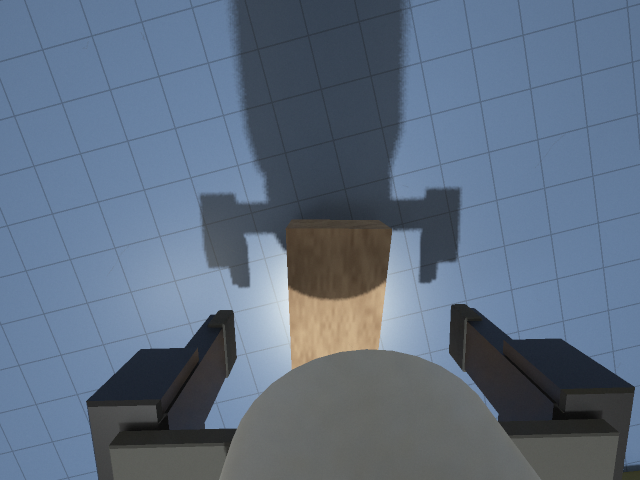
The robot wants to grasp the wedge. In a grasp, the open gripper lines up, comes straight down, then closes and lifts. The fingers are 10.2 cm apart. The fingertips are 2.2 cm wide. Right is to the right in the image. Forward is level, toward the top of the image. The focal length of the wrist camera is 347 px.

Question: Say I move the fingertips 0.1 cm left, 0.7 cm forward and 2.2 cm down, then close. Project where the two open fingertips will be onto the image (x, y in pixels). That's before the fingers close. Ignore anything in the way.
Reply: (242, 304) and (432, 299)

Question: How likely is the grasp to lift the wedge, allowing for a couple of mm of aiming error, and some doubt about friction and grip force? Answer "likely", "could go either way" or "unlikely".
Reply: could go either way

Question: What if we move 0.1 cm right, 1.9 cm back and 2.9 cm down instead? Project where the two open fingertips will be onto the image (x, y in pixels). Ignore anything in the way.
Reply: (250, 343) and (430, 339)

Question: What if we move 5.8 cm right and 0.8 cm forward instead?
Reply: (357, 317) and (572, 312)

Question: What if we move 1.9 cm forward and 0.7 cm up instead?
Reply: (229, 302) and (458, 296)

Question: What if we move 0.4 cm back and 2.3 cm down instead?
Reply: (245, 322) and (433, 318)

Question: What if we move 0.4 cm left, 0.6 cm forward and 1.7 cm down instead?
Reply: (235, 309) and (430, 305)

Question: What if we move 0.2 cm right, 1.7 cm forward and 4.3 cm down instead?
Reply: (253, 274) and (426, 270)
